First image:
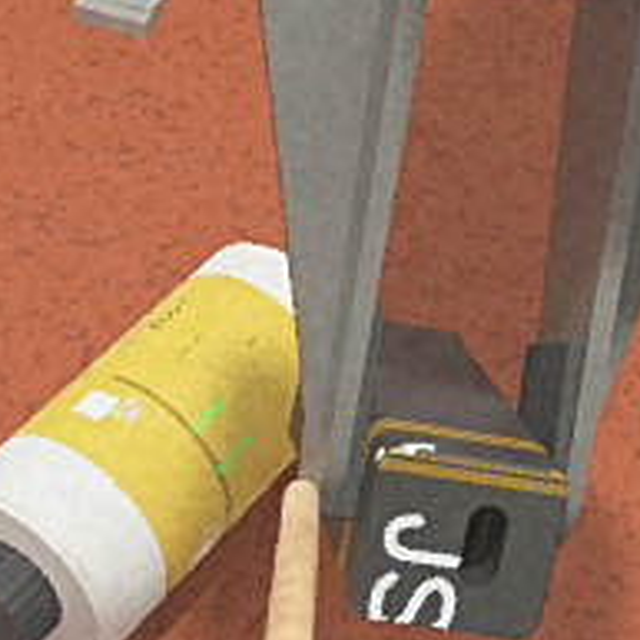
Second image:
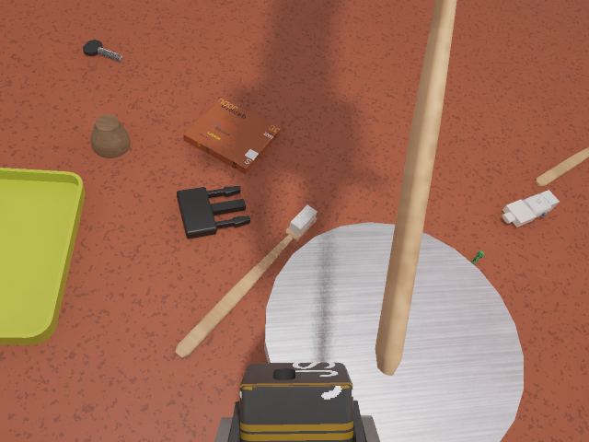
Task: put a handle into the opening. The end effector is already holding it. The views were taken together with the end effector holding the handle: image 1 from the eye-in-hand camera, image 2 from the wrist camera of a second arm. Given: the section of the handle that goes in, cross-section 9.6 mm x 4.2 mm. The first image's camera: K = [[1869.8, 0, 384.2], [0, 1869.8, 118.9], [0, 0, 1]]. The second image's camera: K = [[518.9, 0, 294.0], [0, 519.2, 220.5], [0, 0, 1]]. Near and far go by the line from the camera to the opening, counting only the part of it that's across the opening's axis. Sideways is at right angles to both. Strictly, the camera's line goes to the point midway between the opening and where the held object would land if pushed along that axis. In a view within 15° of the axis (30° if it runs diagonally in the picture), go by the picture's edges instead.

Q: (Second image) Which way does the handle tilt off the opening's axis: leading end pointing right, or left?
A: Left

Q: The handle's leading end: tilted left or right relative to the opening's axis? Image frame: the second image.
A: Left

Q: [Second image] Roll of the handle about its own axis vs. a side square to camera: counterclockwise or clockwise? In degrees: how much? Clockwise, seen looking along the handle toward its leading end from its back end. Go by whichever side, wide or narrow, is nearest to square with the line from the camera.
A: 23° counterclockwise

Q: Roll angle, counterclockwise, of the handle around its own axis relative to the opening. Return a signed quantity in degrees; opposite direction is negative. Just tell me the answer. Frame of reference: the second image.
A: 11

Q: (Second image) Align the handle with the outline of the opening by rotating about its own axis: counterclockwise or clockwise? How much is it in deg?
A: 11° clockwise

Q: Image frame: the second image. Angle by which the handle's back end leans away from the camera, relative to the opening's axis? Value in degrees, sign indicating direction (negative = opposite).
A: -4

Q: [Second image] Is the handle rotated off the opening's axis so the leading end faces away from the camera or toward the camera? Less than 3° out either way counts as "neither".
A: Away
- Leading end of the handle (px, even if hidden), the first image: (302, 512)
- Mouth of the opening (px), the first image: (483, 546)
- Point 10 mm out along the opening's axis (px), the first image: (501, 577)
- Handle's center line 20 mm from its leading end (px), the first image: (297, 558)
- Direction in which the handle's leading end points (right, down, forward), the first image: [-0.02, -0.04, 1.00]
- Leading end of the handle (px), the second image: (385, 370)
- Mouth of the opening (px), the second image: (284, 374)
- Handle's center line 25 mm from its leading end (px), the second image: (402, 264)
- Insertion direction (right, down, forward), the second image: [0.01, 1.00, -0.04]
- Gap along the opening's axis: 0.07 cm
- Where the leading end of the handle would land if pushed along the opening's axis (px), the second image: (385, 374)
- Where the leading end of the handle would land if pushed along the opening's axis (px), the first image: (301, 510)

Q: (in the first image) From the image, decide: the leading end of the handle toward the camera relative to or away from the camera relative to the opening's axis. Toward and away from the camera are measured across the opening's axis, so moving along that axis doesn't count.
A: Toward

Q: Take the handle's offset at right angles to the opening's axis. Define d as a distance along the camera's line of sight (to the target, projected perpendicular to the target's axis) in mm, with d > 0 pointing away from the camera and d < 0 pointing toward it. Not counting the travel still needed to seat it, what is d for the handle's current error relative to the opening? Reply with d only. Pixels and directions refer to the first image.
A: -14.5
